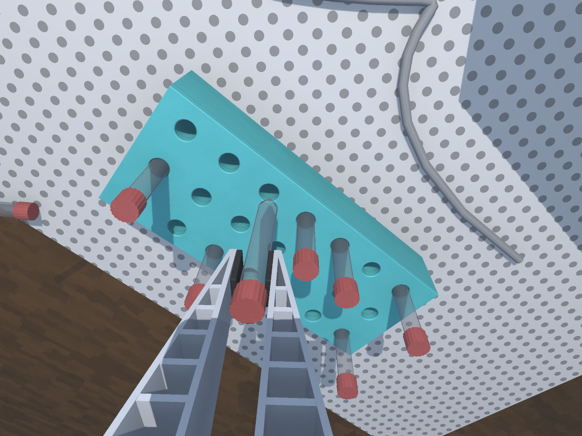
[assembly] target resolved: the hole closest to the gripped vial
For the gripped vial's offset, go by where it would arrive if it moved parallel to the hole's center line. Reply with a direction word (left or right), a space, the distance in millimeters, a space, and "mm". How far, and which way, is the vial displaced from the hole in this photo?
right 1.0 mm
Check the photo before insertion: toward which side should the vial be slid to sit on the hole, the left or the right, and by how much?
The left, 1.0 mm
